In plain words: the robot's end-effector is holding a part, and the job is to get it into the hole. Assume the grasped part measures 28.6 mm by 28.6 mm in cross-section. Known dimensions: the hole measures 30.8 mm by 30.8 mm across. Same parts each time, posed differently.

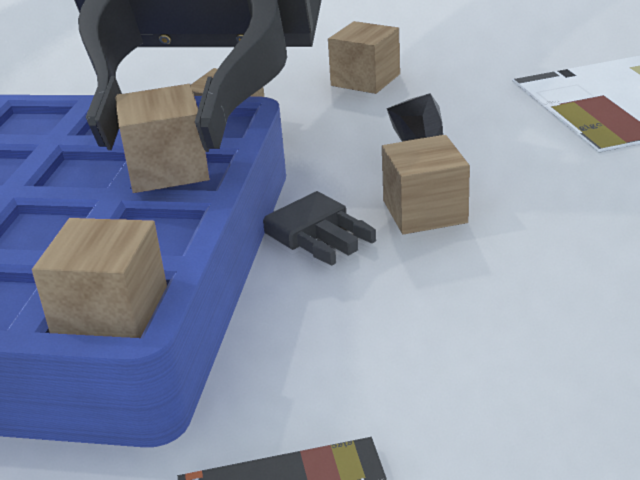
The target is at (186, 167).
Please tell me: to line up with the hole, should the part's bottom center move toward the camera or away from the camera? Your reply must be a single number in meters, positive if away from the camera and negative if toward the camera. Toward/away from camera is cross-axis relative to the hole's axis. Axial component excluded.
0.0078

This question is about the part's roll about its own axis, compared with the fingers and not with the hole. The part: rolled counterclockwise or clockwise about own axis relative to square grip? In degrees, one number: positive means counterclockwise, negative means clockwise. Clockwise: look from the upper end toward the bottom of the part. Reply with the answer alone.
23

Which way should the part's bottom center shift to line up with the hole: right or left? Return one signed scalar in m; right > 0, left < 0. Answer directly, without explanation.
0.0071

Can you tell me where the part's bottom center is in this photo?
(167, 169)

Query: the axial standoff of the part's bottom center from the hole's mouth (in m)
0.0044 m

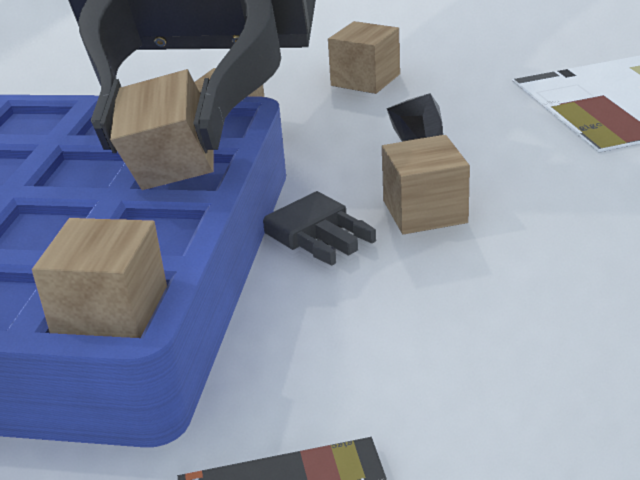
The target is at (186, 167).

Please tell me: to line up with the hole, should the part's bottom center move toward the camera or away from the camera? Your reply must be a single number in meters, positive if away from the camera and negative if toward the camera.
0.0044

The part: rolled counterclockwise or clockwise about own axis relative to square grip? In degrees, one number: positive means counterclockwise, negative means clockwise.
10

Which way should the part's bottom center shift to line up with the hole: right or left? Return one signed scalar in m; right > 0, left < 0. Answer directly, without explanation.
0.0020

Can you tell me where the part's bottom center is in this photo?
(178, 155)

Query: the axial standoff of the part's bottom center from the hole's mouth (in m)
0.0080 m

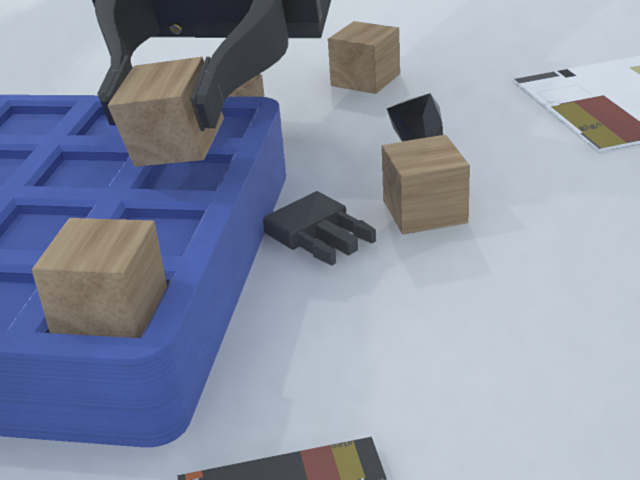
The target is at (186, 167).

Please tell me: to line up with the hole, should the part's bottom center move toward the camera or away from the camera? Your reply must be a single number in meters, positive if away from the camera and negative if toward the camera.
0.0027

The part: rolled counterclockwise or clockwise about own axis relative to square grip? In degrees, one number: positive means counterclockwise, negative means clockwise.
0

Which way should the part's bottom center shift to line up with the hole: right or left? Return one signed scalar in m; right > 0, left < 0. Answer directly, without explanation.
0.0007

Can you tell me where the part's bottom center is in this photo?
(180, 142)

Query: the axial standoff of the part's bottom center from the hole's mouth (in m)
0.0125 m

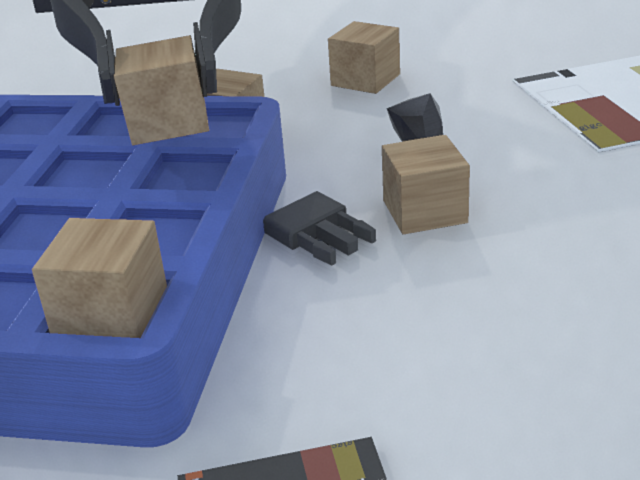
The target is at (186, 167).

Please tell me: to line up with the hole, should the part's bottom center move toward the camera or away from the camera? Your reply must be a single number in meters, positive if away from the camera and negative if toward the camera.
0.0029

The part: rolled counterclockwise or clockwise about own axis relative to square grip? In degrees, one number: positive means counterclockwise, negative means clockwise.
-2

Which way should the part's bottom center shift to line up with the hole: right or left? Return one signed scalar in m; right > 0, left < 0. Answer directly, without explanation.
0.0033

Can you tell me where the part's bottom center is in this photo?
(169, 123)

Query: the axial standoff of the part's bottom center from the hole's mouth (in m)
0.0212 m

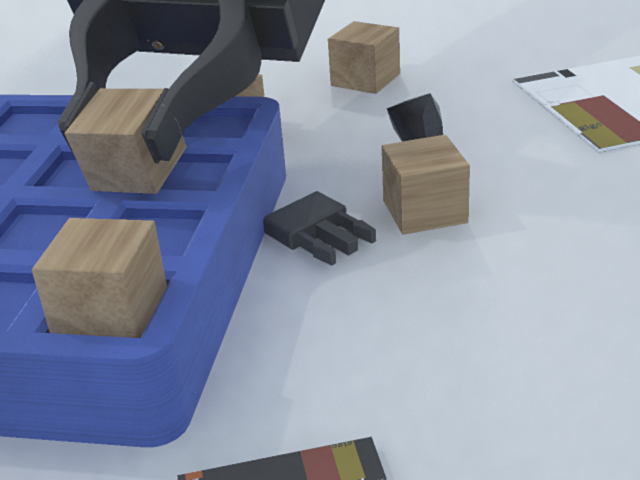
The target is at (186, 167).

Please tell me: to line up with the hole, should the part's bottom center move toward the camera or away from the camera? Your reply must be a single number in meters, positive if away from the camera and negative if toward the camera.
0.0030

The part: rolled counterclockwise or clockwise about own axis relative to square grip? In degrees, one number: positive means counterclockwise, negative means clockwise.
0

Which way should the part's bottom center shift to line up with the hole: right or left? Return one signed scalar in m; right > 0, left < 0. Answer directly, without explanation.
0.0177

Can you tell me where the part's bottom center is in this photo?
(139, 169)

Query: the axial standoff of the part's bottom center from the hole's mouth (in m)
0.0042 m
